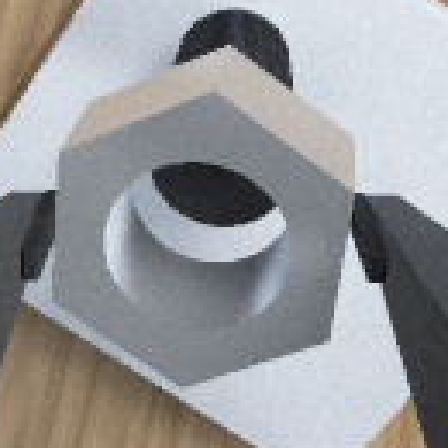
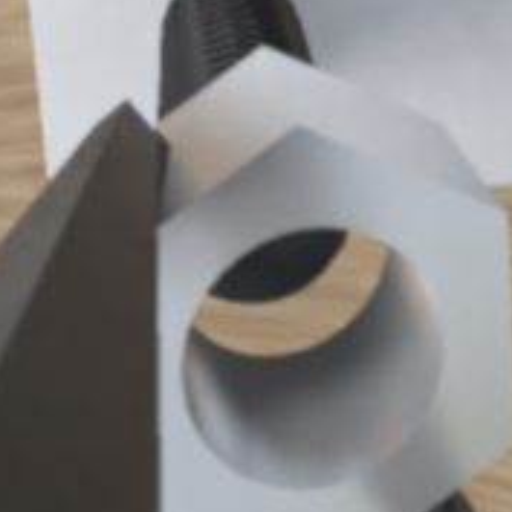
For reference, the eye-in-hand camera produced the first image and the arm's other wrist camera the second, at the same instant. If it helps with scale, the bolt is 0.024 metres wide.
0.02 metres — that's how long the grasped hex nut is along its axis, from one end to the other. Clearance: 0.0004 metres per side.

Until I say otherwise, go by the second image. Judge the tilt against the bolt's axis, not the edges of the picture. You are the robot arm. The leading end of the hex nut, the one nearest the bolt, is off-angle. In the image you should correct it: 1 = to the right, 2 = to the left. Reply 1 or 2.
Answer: 1

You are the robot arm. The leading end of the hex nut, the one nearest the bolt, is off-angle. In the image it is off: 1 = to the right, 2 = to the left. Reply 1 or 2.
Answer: 2

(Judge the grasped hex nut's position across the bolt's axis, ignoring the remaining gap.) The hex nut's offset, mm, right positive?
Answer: 2 mm

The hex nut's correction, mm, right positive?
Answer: -2 mm

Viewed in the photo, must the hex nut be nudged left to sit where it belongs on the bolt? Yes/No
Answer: Yes
